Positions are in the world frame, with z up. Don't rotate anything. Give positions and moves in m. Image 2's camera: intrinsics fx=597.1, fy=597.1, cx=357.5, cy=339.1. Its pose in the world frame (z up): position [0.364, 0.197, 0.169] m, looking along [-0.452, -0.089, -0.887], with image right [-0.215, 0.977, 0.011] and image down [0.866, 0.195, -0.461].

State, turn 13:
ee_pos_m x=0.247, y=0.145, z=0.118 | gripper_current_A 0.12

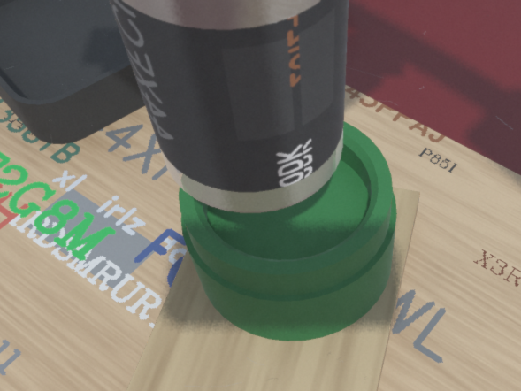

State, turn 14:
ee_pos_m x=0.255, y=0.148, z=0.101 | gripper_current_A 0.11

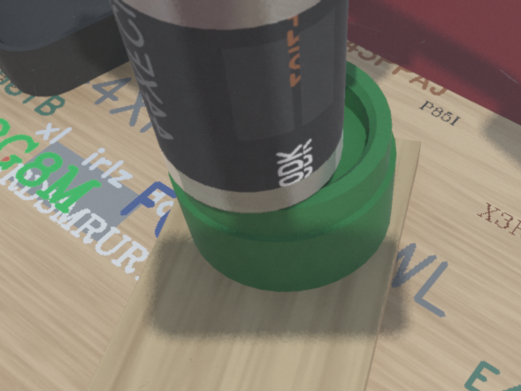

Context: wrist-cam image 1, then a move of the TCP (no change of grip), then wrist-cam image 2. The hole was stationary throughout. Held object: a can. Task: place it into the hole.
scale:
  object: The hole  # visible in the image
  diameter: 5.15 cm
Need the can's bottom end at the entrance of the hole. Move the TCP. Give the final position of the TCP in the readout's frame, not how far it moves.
x=0.242, y=0.151, z=0.099
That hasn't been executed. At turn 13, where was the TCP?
x=0.247, y=0.145, z=0.118
